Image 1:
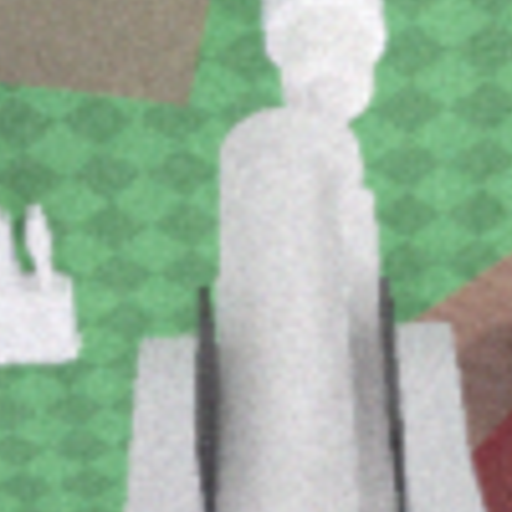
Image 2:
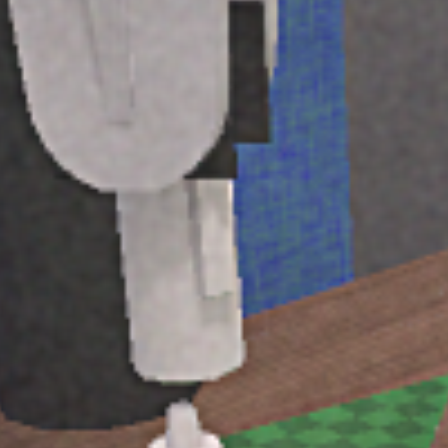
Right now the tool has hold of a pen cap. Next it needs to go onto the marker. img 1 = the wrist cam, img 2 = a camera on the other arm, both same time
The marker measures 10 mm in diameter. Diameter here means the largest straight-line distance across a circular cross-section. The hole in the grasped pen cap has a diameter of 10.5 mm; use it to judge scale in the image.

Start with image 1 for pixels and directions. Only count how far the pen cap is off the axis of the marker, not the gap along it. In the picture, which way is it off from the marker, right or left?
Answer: left
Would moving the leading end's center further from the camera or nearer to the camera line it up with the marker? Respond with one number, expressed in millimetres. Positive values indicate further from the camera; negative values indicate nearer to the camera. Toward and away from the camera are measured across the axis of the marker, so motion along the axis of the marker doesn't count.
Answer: +0.1
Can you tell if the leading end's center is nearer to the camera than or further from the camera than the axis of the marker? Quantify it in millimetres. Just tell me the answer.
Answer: nearer, 0.1 mm
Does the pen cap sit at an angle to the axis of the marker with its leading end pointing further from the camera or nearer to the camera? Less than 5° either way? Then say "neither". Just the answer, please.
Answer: neither
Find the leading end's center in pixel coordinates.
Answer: (290,155)
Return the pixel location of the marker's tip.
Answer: (329,126)
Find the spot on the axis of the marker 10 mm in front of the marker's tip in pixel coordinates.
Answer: (332,197)
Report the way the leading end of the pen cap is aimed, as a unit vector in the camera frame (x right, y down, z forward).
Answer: [-0.07, -0.69, 0.72]
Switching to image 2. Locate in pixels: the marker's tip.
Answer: (181,406)
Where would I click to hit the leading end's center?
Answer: (189,363)
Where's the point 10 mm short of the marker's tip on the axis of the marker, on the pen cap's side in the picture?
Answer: (174,328)
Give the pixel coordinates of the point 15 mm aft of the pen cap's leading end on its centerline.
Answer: (178,245)
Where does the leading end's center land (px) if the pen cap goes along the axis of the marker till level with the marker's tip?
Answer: (191,394)
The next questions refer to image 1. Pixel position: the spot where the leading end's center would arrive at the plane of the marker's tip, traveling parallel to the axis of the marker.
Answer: (289,127)
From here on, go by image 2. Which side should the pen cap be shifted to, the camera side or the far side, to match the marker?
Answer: The camera side, 3.8 mm.
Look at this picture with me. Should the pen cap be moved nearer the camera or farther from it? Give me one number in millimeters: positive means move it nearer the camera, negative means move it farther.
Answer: +3.8 mm
